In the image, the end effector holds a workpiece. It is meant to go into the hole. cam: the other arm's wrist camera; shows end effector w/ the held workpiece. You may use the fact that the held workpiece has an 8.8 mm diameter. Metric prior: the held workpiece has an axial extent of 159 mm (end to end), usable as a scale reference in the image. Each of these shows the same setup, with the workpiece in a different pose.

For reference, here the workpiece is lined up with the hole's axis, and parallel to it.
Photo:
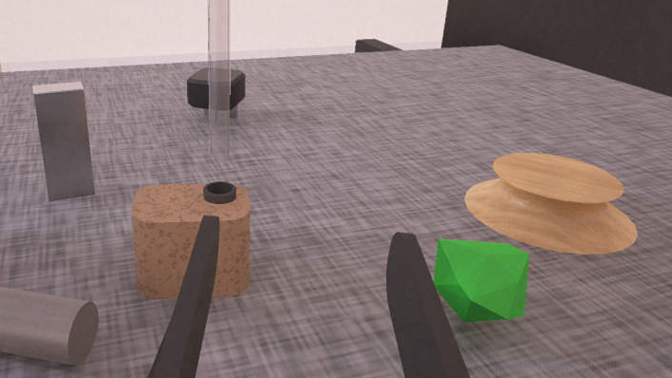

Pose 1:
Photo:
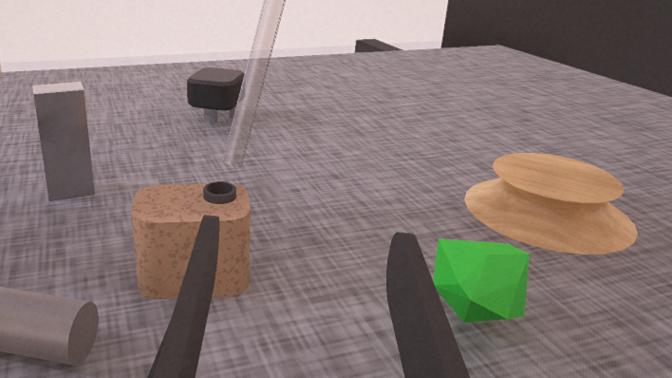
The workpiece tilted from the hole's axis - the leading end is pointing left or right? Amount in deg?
left, 14.1°

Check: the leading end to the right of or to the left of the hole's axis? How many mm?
right, 5.4 mm
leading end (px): (232, 163)
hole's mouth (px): (219, 188)

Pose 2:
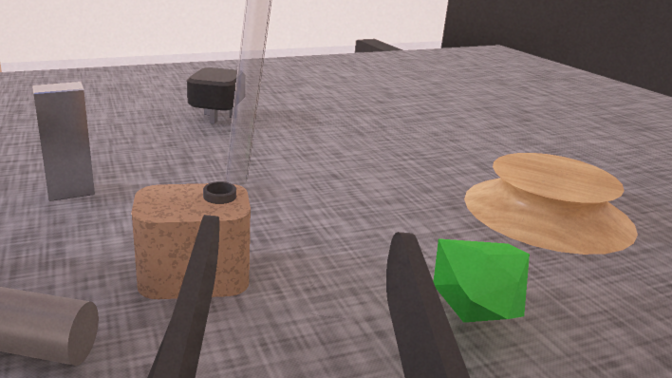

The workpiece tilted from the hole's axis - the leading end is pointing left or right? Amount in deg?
left, 6.0°

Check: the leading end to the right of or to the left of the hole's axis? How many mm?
right, 6.7 mm
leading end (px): (236, 179)
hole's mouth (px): (219, 188)

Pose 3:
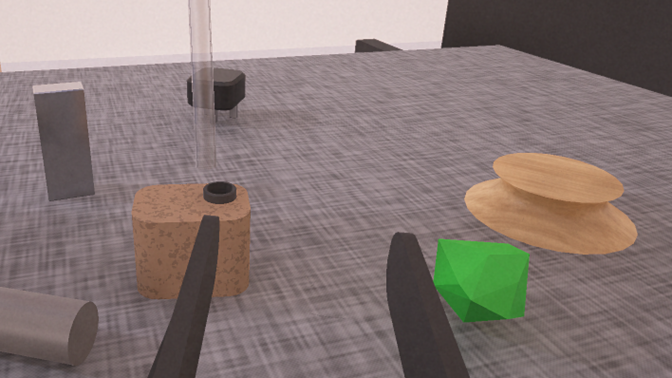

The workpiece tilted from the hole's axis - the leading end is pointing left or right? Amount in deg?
right, 1.7°

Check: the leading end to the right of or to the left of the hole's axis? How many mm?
left, 5.7 mm
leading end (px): (206, 166)
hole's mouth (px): (219, 188)

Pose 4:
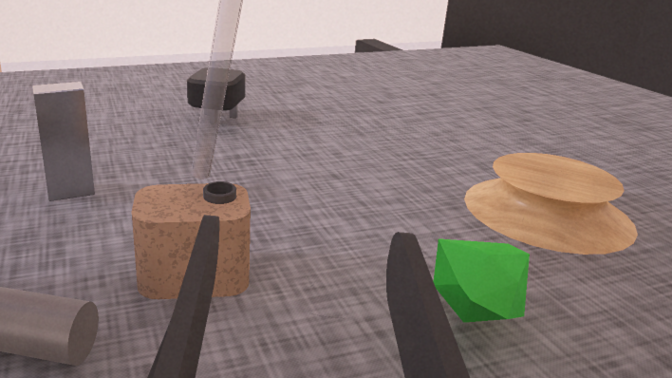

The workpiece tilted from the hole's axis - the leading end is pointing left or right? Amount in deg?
left, 9.0°

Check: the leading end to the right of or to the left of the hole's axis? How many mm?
left, 8.6 mm
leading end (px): (200, 173)
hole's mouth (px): (219, 188)
